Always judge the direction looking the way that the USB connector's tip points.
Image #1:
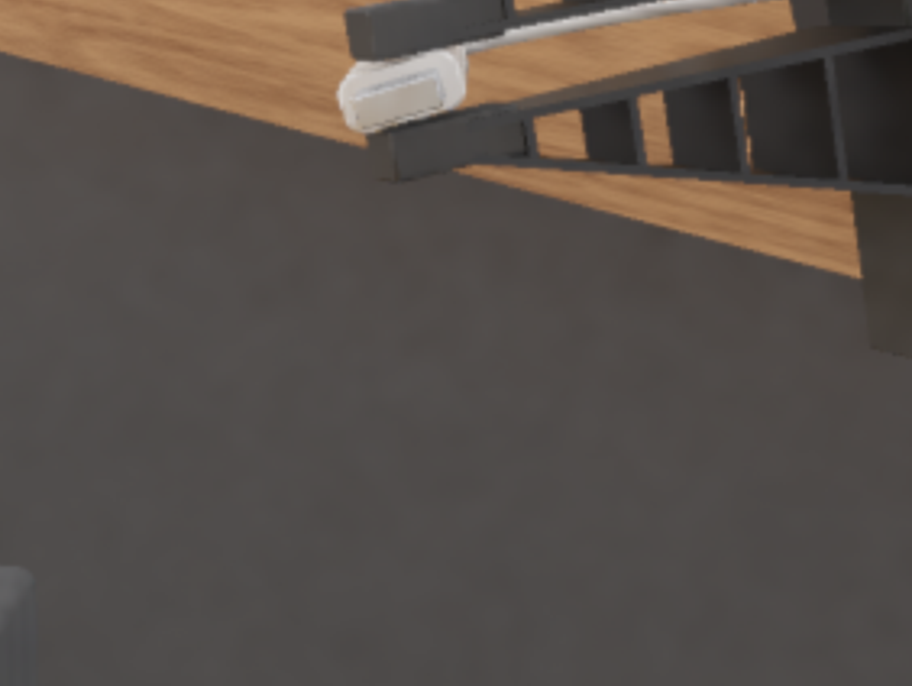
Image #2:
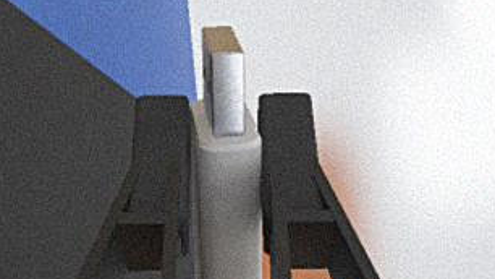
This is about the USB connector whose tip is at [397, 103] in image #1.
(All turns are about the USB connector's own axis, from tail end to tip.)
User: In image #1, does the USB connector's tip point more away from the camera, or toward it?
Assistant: toward

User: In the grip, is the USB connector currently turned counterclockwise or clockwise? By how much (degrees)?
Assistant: clockwise, 7°
